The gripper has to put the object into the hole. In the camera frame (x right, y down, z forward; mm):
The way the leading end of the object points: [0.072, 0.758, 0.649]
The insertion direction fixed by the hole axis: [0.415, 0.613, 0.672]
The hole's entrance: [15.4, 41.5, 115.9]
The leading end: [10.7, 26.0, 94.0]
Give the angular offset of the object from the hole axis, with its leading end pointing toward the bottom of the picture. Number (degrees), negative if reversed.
7
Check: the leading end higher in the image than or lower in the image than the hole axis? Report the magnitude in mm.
lower, 3.3 mm
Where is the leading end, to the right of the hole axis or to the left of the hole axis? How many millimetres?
right, 6.7 mm
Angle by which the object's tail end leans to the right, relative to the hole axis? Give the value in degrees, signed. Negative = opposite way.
20
